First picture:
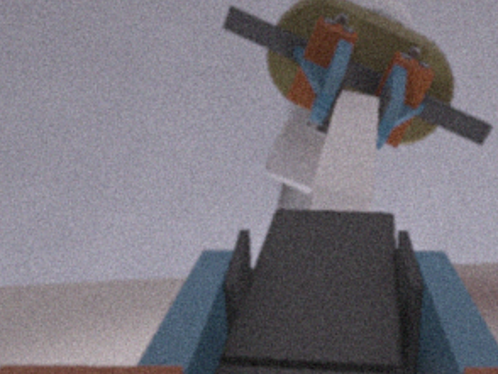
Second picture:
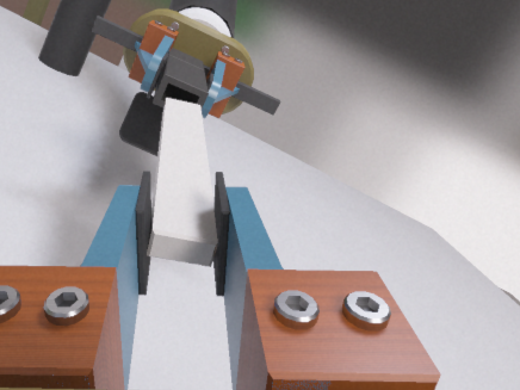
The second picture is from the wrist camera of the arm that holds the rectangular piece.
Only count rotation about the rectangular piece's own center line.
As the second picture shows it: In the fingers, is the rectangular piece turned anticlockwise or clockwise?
clockwise
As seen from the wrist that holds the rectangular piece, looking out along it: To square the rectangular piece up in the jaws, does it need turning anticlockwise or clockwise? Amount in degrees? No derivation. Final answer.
anticlockwise, 12°
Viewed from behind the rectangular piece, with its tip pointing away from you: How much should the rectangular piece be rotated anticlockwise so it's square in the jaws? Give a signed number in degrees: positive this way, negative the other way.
12
